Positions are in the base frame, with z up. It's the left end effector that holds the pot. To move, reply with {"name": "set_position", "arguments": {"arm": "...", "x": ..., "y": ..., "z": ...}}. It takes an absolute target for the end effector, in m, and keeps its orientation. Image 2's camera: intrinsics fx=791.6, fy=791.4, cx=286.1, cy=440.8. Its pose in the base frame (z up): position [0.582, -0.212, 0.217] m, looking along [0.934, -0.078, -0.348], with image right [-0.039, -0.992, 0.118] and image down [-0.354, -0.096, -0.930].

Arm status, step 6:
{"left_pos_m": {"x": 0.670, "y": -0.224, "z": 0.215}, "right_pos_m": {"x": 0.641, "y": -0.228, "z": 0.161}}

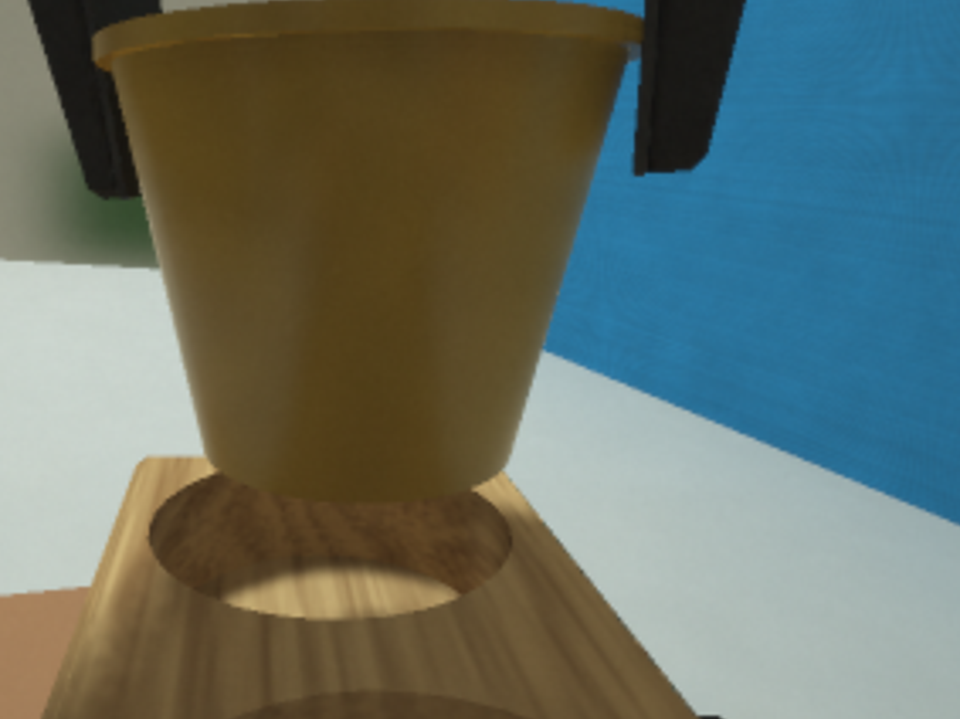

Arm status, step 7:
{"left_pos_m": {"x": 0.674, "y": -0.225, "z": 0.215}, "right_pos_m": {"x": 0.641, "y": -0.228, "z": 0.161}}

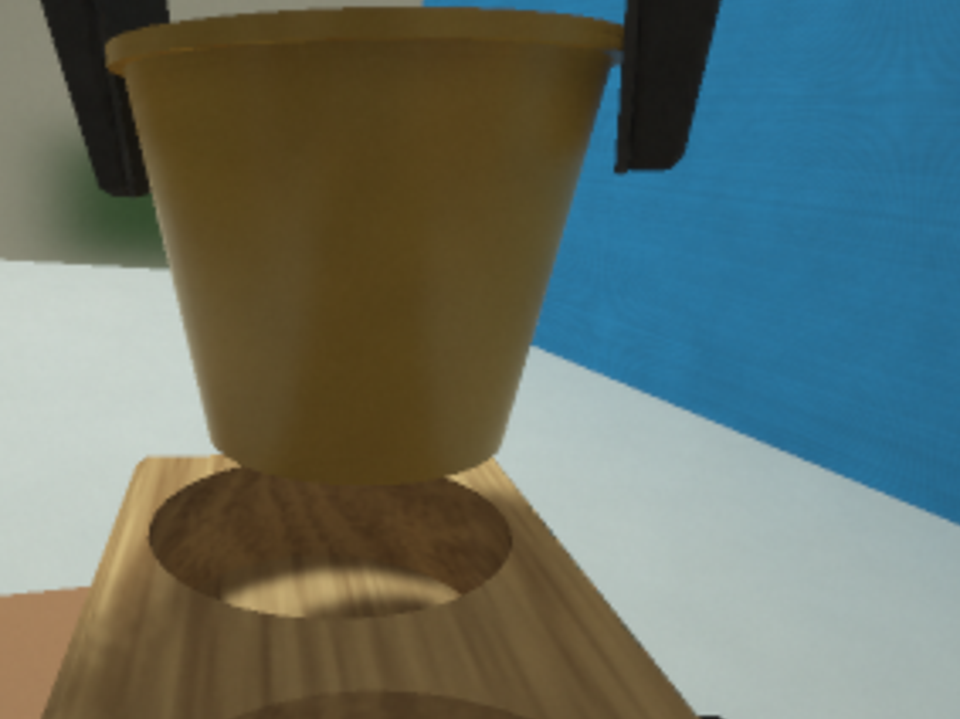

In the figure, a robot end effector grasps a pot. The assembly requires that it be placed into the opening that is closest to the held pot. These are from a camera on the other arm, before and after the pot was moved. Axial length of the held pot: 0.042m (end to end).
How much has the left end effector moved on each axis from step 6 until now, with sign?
{"x": 0.004, "y": -0.001, "z": 0.000}

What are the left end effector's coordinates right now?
{"x": 0.674, "y": -0.225, "z": 0.215}

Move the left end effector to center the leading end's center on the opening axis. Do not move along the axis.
{"name": "set_position", "arguments": {"arm": "left", "x": 0.672, "y": -0.222, "z": 0.215}}
